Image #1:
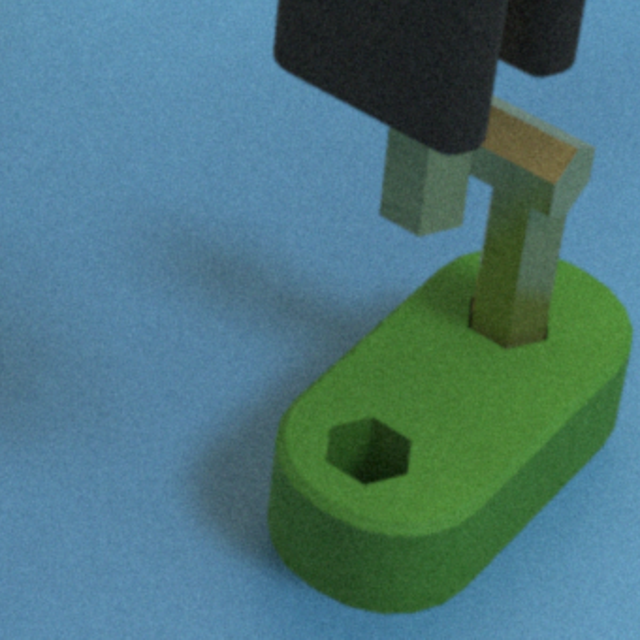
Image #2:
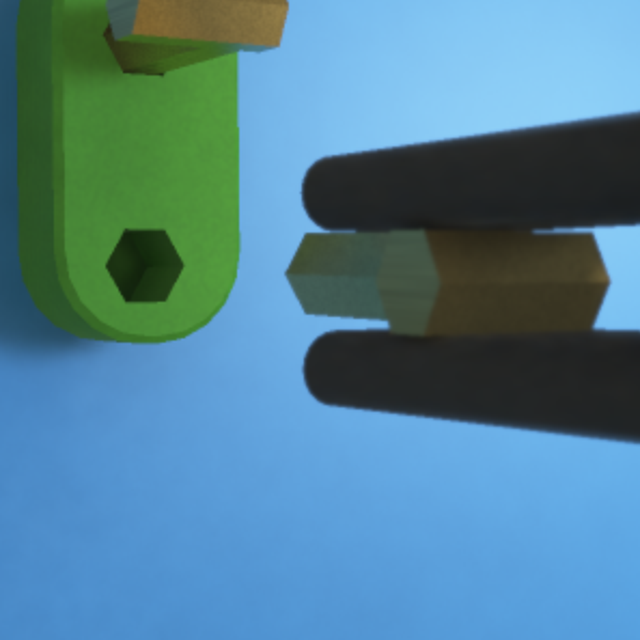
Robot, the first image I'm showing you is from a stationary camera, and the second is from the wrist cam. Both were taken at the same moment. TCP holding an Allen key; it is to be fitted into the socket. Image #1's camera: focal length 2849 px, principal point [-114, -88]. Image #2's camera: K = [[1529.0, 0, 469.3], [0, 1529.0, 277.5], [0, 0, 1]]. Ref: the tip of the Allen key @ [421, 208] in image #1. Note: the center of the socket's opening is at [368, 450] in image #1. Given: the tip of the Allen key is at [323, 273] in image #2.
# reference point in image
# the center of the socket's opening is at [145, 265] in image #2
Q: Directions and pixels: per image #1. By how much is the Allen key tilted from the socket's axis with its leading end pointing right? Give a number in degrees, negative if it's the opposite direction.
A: 0.8
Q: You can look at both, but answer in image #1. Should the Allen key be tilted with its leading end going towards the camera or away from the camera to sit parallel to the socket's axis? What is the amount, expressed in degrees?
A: Towards, 1.3°
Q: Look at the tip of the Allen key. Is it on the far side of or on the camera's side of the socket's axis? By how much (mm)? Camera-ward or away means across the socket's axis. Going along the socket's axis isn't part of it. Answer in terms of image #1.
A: Camera's side, 3 mm
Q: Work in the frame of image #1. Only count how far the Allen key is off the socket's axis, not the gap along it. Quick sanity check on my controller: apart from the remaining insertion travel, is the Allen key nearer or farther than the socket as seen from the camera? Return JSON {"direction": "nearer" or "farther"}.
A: {"direction": "nearer"}
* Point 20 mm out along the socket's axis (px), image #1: [386, 318]
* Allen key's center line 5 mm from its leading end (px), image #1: [426, 172]
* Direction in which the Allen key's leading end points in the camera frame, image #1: [0.02, 0.79, 0.61]
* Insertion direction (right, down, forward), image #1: [0.01, 0.81, 0.59]
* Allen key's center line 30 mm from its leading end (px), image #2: [494, 279]
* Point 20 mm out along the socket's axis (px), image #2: [217, 263]
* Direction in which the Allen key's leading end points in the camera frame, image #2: [-0.57, -0.02, 0.82]
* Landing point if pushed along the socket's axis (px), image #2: [168, 276]
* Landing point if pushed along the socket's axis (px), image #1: [384, 471]
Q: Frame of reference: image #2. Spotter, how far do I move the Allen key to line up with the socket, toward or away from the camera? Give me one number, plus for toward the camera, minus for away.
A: +3 mm
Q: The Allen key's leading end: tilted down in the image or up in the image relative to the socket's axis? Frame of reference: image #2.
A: Up
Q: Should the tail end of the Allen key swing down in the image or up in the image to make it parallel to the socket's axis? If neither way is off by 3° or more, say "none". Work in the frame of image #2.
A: none
